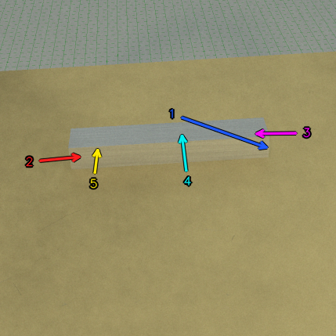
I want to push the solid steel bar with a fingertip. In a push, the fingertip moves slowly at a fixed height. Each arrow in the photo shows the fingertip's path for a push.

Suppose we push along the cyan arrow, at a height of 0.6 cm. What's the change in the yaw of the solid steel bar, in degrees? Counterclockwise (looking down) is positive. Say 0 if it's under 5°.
29
